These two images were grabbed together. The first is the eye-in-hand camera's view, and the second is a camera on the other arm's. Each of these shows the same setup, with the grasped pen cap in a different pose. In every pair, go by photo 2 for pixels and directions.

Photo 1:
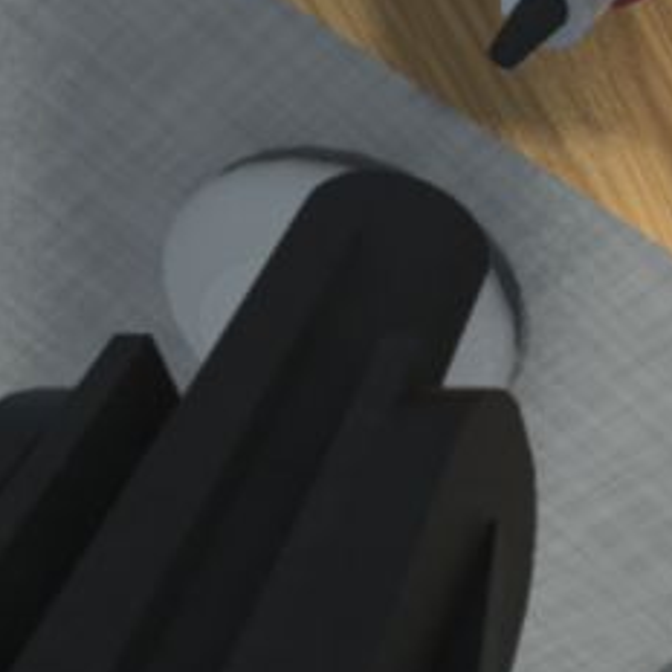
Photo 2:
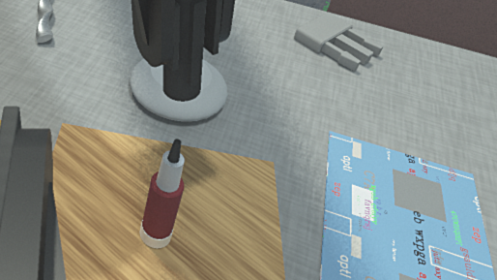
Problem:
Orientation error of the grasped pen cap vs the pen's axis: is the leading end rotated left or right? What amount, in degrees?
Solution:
Right, 8°

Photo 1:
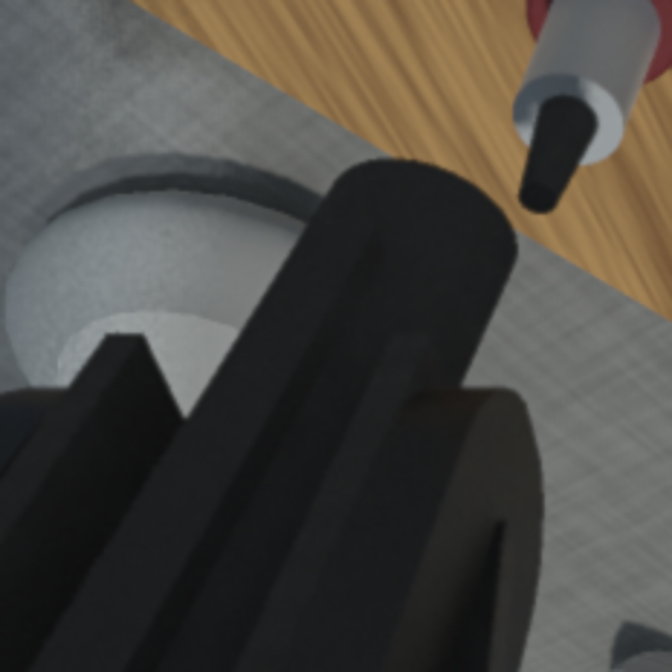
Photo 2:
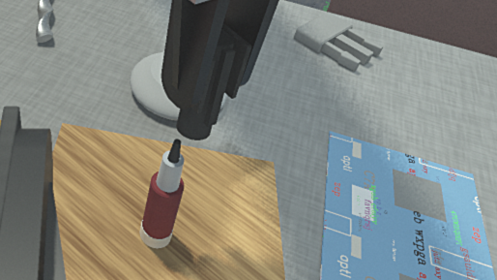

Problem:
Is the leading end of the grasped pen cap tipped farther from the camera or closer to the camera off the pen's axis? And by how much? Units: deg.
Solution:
Closer, 7°

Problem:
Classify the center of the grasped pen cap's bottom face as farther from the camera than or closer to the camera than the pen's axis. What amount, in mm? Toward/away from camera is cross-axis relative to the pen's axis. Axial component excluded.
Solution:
Farther, 5.7 mm

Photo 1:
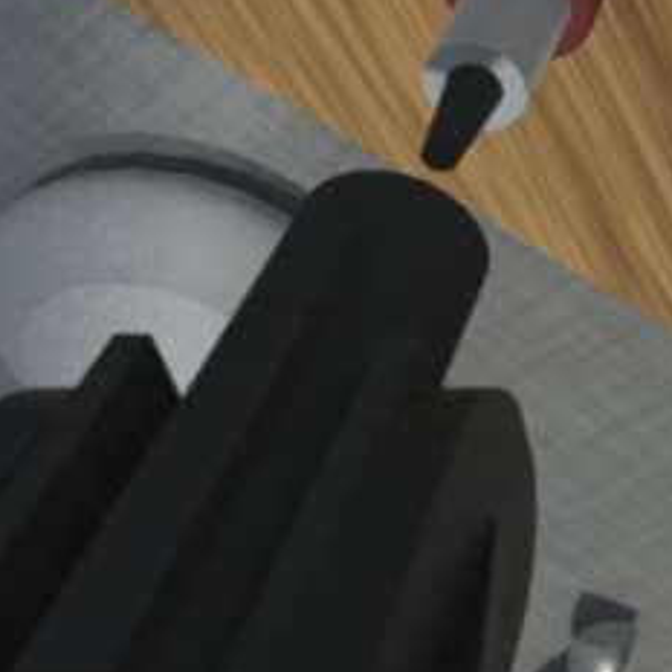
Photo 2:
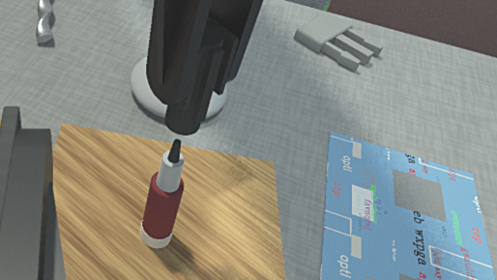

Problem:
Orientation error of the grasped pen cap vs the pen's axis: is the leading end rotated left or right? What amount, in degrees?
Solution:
0°

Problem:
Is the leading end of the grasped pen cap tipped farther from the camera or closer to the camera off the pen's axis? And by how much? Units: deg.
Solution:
0°

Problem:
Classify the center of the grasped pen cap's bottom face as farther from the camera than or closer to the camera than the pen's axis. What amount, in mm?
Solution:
0.0 mm

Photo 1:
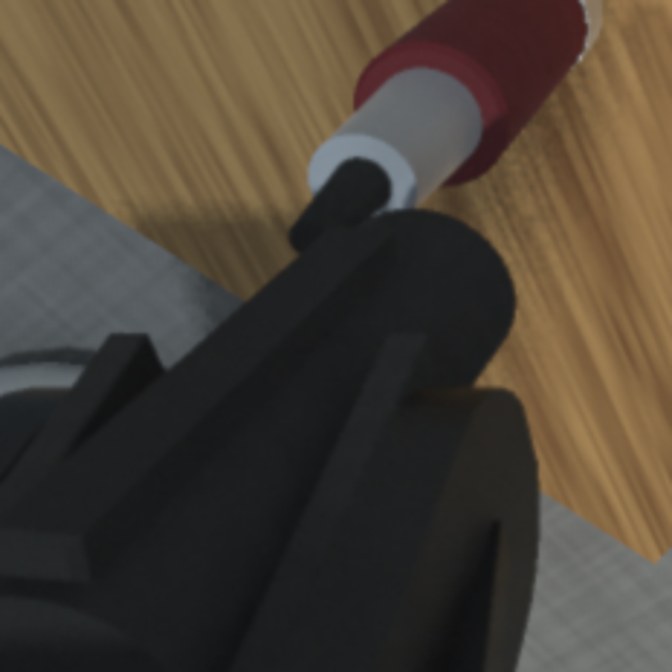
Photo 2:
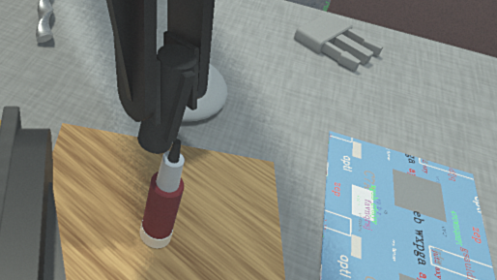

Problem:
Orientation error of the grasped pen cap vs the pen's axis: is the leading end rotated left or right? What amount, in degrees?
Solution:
Left, 2°

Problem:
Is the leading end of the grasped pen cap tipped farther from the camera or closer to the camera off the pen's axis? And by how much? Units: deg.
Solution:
Closer, 1°

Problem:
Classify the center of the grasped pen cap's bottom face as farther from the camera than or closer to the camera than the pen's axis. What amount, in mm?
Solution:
Closer, 3.6 mm
